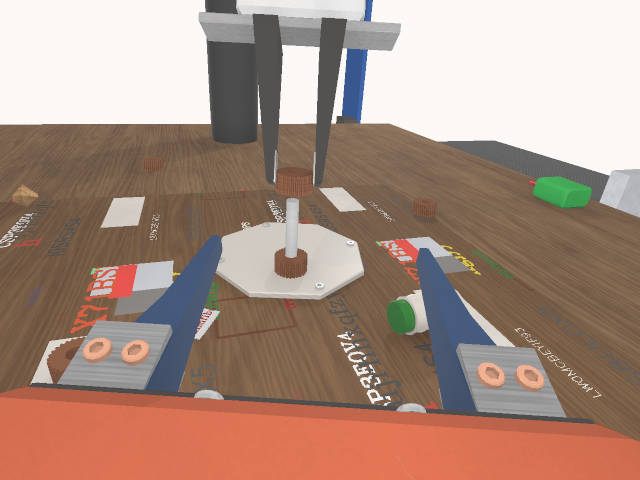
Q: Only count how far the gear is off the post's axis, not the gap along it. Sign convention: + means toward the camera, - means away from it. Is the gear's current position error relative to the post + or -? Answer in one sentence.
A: The error is +.

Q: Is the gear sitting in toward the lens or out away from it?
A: in
